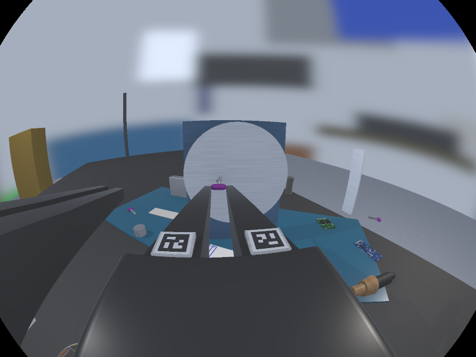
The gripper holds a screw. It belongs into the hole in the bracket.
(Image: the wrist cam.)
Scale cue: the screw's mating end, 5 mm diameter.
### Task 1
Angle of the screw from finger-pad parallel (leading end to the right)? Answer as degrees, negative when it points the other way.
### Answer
5
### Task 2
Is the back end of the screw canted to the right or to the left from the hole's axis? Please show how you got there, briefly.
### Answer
Leading end at (220, 178)
30 mm back along its center line: (218, 187)
If it were straight, that would be at (220, 186)
The difference has a component of 2.5 px to the left
At about 0.94 px/mm, that's 2.5 / 0.94 = 2.7 mm
Its back end leans asin(2.7 / 30) = 5° that way, so its leading end points to the right
So: left
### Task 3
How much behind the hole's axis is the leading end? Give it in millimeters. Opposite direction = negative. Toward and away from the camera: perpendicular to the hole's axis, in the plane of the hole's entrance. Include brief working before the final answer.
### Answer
Leading end at (220, 178), hole at (218, 181)
Gap along the axis ≈ 1.2 mm
Pushed straight in, it lands at (220, 177)
Its miss has a component of 4.0 px toward the viewer
Scale that way ≈ 0.76 px/mm
Offset = 4.0 / 0.76 = 5.3 mm
So: -5.3
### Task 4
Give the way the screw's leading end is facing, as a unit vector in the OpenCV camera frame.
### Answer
[-0.02, -0.34, 0.94]
